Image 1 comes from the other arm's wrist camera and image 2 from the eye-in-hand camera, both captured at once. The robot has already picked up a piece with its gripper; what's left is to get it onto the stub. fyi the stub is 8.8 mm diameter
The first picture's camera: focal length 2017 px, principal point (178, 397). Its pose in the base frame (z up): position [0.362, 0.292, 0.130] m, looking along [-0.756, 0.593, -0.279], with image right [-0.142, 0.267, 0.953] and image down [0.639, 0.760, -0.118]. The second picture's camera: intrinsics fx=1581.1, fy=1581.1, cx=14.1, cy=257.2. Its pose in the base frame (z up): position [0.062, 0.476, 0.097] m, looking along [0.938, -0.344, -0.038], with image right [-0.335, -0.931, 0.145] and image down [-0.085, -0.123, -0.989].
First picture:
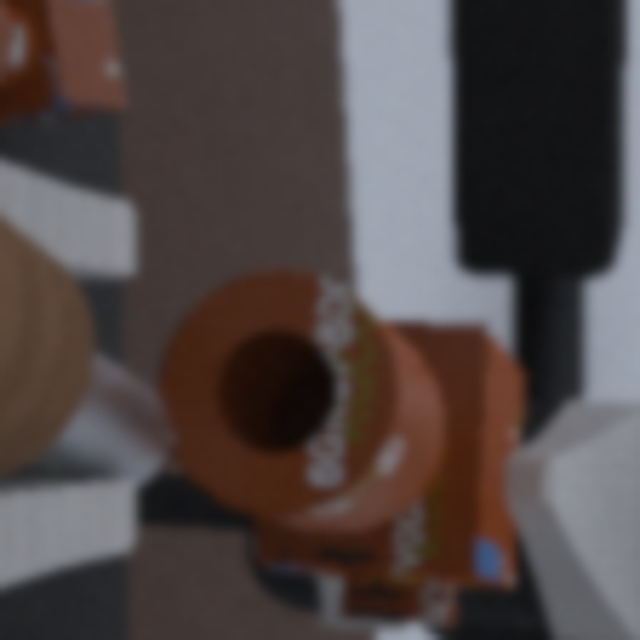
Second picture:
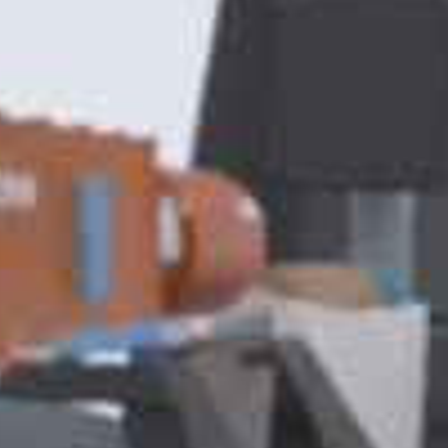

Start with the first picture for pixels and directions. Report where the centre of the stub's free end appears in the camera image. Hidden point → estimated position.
(119, 438)

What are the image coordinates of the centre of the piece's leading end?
(276, 391)

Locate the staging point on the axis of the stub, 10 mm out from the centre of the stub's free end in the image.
(154, 458)

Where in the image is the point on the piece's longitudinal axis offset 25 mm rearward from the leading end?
(336, 425)

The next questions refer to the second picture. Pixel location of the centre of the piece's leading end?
(195, 244)

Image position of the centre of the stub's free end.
(173, 327)

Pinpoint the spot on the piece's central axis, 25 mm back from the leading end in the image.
(119, 243)

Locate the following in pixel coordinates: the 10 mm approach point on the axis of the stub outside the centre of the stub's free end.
(140, 330)

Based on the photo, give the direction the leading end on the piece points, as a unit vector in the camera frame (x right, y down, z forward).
[0.45, 0.00, 0.89]

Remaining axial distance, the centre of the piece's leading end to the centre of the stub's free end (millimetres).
4 mm

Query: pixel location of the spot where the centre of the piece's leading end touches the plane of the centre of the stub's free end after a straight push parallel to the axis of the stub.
(206, 244)

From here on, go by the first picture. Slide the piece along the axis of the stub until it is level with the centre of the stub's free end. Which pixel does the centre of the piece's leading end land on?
(266, 382)

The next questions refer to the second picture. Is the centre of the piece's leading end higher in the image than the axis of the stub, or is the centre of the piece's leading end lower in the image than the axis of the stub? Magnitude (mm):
11 mm higher

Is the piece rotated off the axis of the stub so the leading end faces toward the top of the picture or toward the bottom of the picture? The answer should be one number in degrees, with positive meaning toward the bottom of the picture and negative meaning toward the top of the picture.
0

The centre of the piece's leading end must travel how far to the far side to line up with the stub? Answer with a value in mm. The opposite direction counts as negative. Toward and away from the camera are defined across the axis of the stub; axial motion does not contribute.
5

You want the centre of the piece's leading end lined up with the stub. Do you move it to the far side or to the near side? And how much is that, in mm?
5 mm to the far side

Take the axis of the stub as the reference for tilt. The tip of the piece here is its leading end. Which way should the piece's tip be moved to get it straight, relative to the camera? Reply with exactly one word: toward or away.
toward

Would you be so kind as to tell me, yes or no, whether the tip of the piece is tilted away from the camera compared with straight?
Yes
